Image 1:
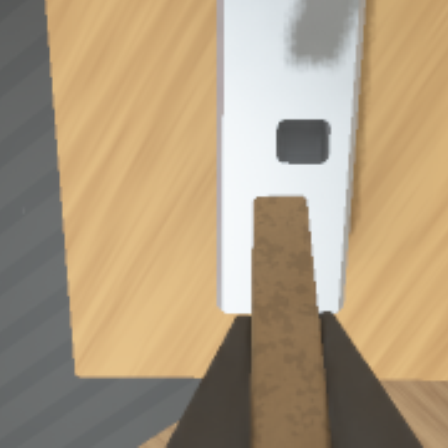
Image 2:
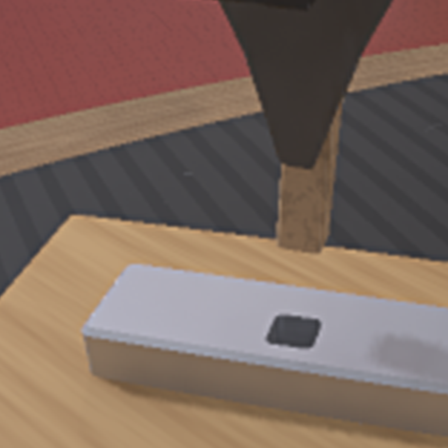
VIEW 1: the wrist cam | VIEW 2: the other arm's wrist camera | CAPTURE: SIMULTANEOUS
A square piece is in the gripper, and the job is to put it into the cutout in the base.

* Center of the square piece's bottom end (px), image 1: (280, 219)
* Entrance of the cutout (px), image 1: (303, 141)
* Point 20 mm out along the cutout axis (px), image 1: (308, 222)
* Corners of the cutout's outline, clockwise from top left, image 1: (277, 118), (331, 119), (328, 164), (275, 163)
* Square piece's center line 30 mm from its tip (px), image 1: (287, 388)
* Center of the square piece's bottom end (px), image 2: (302, 238)
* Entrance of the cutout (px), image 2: (294, 331)
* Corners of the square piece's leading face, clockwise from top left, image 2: (285, 222), (329, 230), (320, 255), (274, 247)
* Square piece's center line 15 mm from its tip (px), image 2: (308, 175)
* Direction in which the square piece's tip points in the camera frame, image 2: [-0.11, 0.77, 0.63]
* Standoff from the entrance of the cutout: 20 mm
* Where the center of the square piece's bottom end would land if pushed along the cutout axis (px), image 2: (304, 318)
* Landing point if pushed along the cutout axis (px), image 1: (278, 137)

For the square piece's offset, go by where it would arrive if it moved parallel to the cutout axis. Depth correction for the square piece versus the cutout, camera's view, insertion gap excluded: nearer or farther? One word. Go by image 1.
farther

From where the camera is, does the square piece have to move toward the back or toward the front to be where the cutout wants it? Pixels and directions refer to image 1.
back

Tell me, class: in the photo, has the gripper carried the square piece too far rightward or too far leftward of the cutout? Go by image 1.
It has carried it too far leftward.

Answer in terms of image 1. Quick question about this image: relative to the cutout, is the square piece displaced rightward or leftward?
It's displaced leftward.

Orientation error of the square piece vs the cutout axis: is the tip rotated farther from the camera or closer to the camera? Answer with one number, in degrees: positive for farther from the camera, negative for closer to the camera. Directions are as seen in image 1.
+5

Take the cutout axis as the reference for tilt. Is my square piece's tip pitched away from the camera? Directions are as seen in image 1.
Yes.

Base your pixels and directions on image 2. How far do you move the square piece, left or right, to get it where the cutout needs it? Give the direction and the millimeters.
2 mm left

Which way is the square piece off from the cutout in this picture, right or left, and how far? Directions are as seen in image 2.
Right, 2 mm
